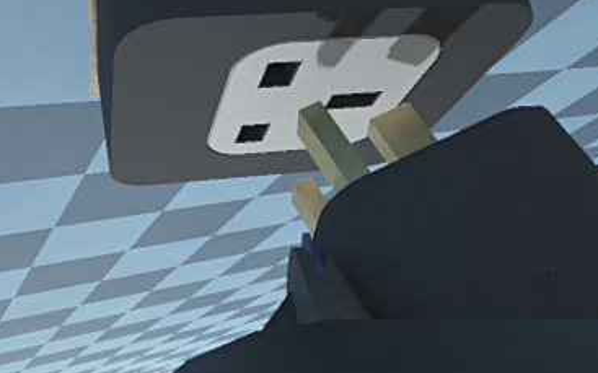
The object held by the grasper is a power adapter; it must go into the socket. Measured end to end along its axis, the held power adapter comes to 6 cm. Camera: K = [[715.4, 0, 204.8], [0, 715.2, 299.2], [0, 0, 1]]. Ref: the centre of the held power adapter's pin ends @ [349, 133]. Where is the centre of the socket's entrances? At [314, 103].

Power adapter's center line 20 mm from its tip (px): [410, 219]
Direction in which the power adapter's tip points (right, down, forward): [-0.44, -0.81, 0.38]
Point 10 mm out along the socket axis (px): [324, 153]
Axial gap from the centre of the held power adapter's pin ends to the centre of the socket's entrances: 8 mm
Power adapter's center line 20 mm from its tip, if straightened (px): [371, 239]
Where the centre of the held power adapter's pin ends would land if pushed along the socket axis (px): [341, 93]
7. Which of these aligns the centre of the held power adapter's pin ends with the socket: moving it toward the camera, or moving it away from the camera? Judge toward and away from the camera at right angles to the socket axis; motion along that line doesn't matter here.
Away
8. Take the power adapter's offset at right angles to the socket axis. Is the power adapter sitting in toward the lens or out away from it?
in
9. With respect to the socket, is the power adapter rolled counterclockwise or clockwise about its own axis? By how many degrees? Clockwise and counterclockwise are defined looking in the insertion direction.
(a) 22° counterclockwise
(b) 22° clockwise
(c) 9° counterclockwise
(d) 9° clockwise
c
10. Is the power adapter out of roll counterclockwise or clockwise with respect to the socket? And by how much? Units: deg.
9° counterclockwise
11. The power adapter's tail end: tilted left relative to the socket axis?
No
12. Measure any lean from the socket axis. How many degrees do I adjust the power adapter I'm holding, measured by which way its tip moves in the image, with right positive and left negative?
20°
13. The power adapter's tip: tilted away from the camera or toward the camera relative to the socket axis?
Away
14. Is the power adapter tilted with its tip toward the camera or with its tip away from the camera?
It's tilted 8° with its tip away from the camera.
